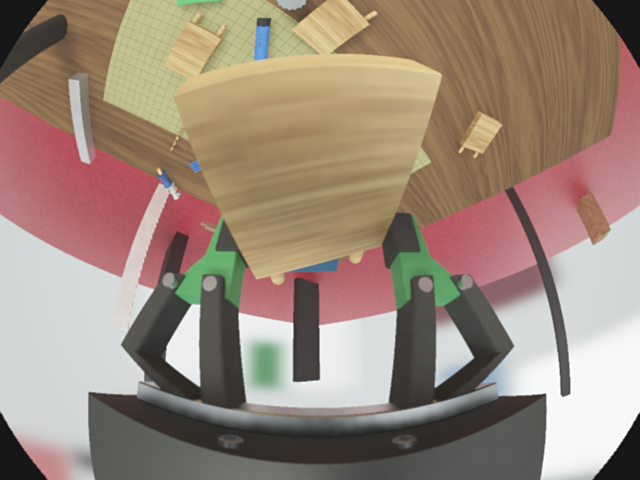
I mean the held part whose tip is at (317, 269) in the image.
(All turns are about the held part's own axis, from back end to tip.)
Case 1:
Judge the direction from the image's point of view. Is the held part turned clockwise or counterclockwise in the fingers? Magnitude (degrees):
counterclockwise, 17°
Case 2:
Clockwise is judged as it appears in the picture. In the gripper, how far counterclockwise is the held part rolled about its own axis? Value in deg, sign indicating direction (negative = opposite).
+17
